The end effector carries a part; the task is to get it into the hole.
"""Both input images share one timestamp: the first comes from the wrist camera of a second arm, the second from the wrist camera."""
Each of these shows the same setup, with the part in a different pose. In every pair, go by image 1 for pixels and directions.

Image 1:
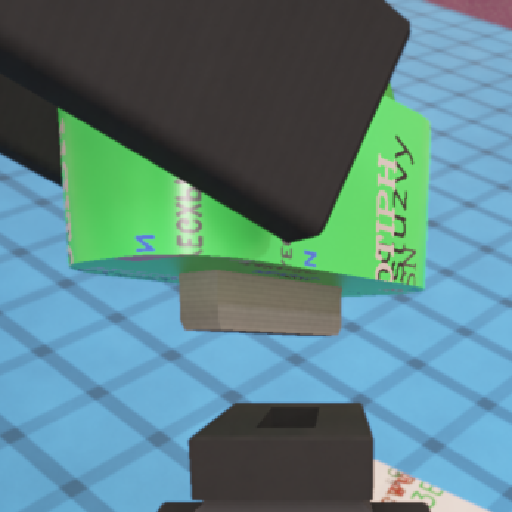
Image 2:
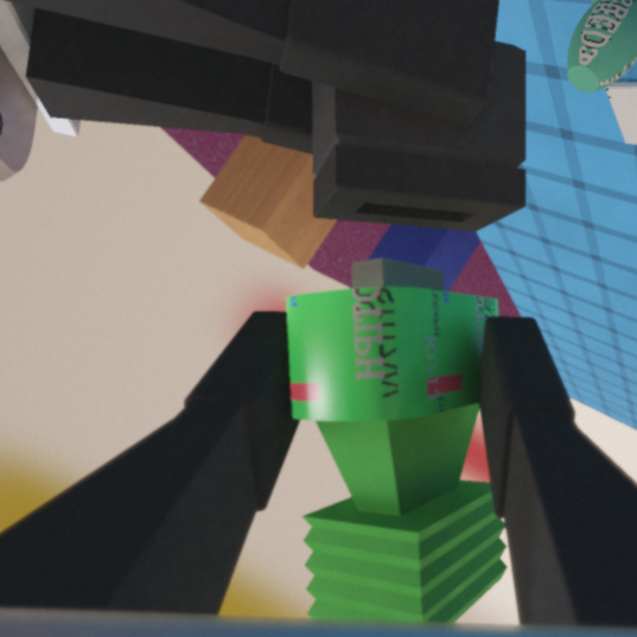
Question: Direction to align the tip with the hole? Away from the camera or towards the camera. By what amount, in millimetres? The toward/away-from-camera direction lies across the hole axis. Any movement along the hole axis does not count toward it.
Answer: 4 mm away

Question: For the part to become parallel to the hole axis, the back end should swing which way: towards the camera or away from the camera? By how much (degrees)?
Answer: 3° towards

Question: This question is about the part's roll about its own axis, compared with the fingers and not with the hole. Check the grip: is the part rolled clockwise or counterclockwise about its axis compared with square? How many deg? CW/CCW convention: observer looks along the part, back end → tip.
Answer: 30° counterclockwise

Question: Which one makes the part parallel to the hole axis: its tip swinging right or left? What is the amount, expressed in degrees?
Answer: 1° right

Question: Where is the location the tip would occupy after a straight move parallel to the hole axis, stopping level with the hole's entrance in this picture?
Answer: x=268, y=420

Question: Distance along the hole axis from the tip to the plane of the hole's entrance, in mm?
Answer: 11 mm

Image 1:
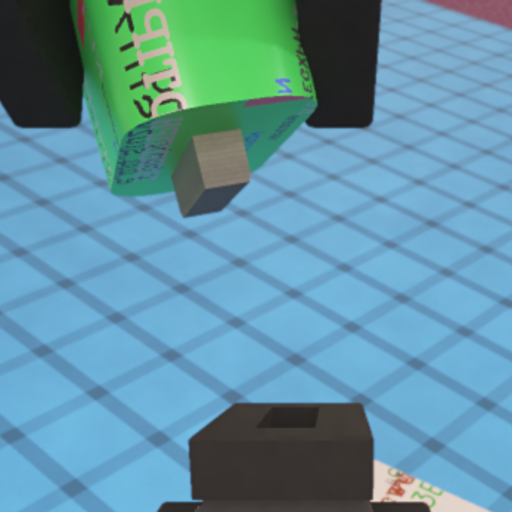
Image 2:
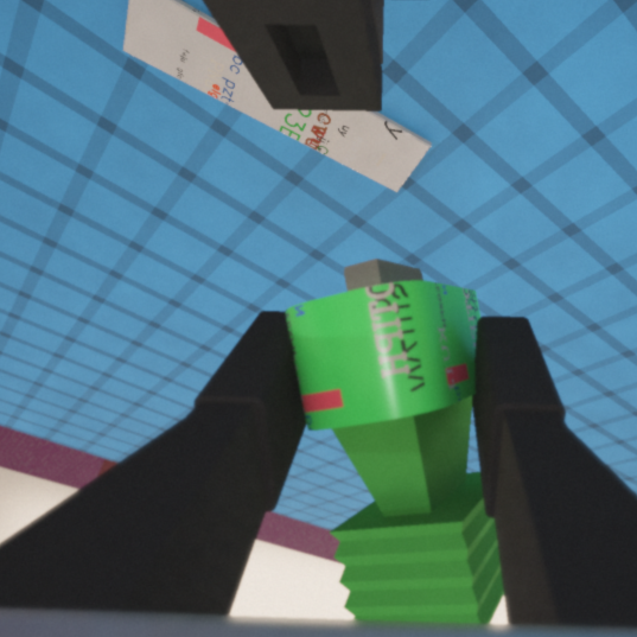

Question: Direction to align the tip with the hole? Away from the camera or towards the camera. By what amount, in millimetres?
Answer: 18 mm towards

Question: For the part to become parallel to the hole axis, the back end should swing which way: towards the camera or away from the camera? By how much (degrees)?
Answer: 0°

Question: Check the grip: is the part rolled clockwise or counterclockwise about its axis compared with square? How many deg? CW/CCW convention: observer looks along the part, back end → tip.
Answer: 20° counterclockwise

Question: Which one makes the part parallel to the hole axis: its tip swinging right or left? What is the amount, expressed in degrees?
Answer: 12° left

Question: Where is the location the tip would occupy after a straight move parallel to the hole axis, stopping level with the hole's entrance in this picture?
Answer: x=222, y=403

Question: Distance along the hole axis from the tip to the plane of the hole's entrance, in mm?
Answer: 30 mm

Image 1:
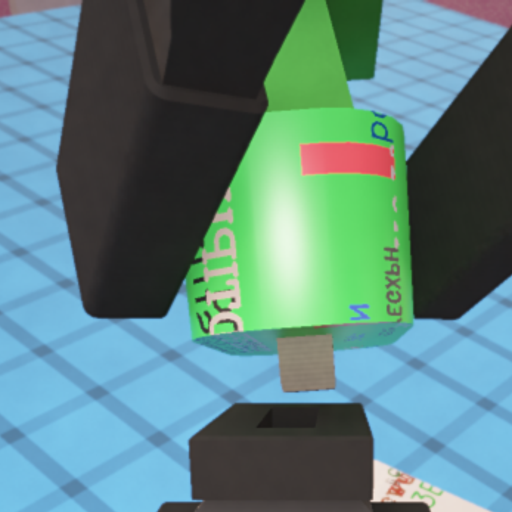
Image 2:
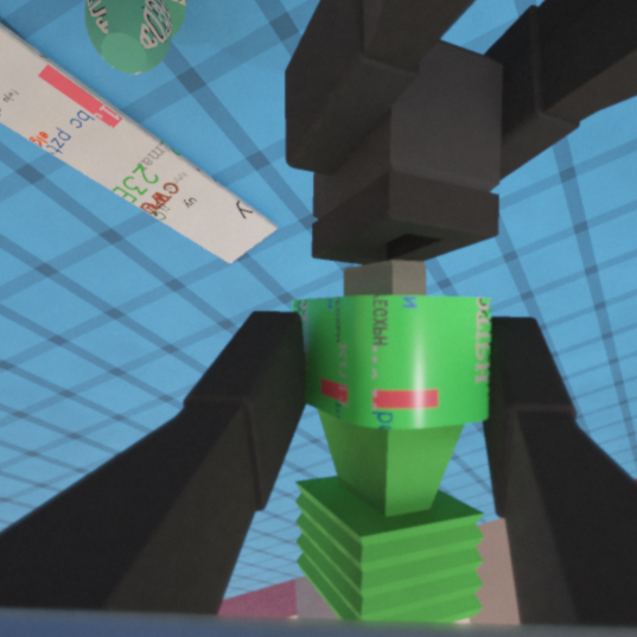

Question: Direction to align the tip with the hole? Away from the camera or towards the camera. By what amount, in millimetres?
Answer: 0 mm

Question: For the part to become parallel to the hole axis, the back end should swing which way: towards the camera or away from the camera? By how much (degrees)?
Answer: 5° towards

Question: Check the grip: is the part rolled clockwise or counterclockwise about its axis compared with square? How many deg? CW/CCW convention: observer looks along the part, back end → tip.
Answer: 30° clockwise

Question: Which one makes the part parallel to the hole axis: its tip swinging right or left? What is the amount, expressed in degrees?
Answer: 4° left

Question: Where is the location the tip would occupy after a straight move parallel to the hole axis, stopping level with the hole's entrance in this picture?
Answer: x=312, y=416

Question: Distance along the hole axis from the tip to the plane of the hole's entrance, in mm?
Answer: 4 mm
